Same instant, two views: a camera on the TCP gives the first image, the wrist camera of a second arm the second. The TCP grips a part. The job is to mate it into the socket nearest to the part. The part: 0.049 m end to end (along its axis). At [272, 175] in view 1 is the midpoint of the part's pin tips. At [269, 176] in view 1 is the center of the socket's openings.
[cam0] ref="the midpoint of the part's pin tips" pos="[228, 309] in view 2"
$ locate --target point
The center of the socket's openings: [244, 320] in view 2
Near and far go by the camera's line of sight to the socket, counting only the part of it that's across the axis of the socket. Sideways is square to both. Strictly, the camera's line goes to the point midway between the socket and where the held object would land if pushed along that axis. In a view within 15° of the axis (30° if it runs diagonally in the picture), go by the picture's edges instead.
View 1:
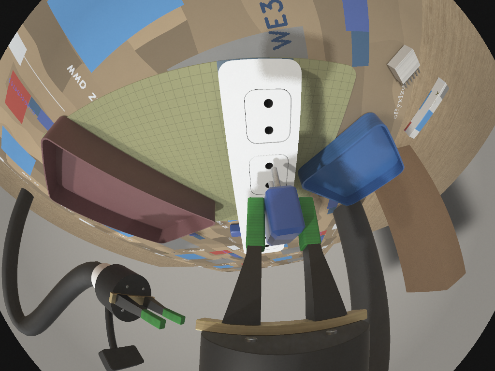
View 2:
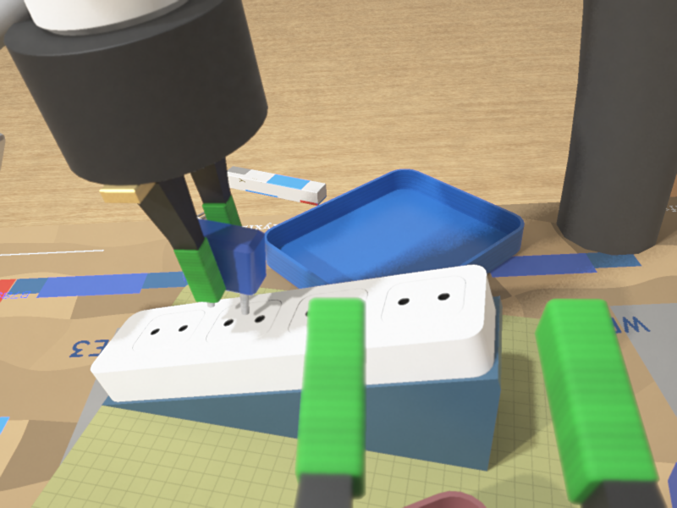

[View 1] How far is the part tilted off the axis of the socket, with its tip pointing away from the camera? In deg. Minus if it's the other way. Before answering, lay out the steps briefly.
If it were straight, the part would be seen about 37° from end-on
It's seen about 58° from end-on
Its tail end leans 58 - 37 = 21° away from the camera, so its tip points toward the camera
Answer: -21
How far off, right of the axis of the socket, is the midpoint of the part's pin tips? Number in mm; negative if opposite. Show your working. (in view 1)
Tip at [272, 175], socket at [269, 176]
Gap along the axis ≈ 7.9 mm
Pushed straight in, it lands at [270, 169]
Its miss has a component of 3.0 px right
Scale that way ≈ 1.26 px/mm
Offset = 3.0 / 1.26 = 2.4 mm
Answer: 2.4
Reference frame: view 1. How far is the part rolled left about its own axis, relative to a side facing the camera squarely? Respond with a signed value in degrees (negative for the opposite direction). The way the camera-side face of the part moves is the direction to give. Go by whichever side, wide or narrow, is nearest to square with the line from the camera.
-13
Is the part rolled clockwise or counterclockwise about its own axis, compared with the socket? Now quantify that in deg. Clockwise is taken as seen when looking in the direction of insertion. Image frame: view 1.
1° clockwise
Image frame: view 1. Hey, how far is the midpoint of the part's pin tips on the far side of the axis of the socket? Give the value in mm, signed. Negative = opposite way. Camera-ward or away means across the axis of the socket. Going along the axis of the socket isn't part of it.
-5.7
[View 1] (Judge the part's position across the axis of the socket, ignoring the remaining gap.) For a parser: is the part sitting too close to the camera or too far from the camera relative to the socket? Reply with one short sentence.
It is too close to the camera.
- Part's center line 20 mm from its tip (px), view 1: [277, 199]
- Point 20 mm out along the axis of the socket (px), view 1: [273, 192]
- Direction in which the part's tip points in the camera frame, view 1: [-0.10, -0.86, 0.49]
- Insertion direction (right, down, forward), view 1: [-0.07, -0.62, 0.78]
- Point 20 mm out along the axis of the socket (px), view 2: [228, 290]
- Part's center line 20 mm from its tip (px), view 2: [225, 279]
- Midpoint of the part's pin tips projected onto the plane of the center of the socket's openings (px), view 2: [234, 320]
